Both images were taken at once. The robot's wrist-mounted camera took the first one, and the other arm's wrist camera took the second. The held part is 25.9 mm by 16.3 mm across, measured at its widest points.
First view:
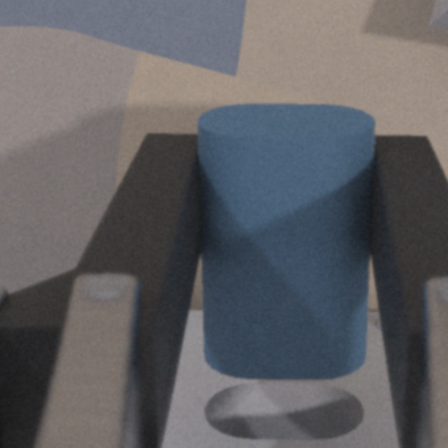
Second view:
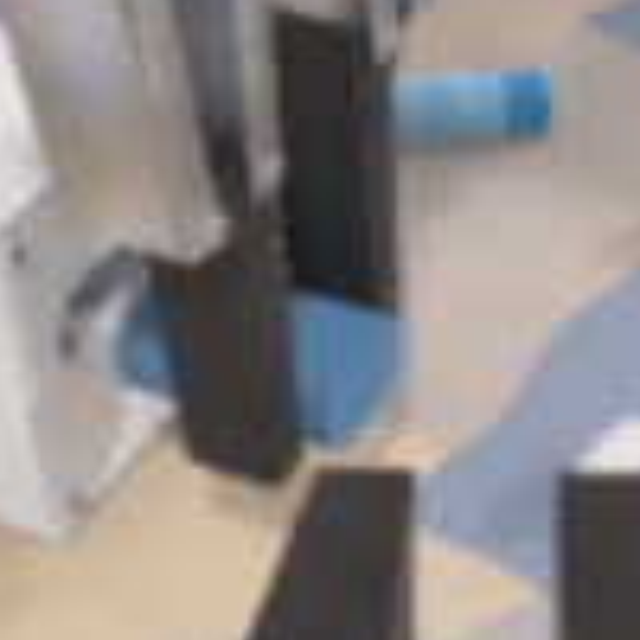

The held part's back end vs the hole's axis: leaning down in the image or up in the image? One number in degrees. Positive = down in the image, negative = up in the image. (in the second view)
0
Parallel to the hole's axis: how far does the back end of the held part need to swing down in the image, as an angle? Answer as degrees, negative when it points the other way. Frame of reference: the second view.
0
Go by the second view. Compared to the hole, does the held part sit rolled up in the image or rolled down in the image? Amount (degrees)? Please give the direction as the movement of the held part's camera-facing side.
0°
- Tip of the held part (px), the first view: (285, 353)
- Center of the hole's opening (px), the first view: (284, 410)
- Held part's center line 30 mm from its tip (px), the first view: (286, 177)
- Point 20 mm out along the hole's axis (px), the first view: (284, 301)
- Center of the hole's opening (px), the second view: (103, 305)
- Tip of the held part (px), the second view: (157, 322)
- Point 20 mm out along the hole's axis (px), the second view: (205, 336)
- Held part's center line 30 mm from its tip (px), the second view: (315, 369)
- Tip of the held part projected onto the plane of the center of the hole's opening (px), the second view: (102, 305)
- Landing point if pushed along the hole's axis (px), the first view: (284, 410)
